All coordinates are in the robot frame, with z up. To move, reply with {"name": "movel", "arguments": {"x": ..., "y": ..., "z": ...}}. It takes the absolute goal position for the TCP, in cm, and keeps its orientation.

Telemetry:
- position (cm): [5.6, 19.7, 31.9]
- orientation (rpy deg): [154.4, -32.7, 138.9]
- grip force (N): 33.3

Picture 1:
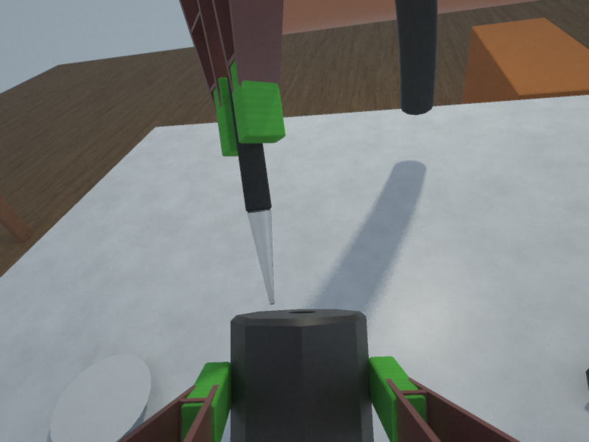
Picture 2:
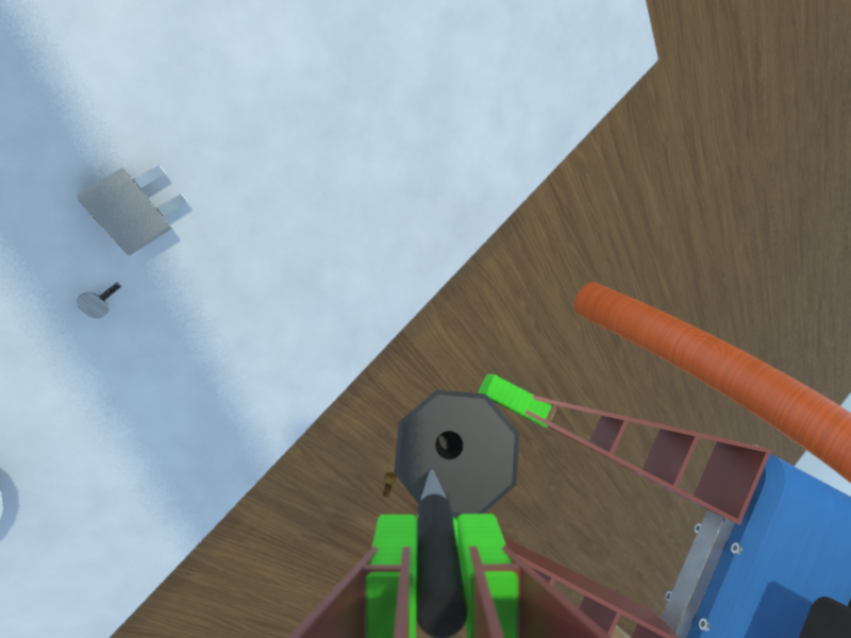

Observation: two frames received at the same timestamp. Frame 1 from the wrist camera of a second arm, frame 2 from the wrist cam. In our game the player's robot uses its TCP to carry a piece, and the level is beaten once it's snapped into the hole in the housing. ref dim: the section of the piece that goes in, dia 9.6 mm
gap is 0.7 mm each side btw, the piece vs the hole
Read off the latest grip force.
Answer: 33.3 N
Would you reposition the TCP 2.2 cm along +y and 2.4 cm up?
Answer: {"name": "movel", "arguments": {"x": 5.6, "y": 21.9, "z": 34.3}}
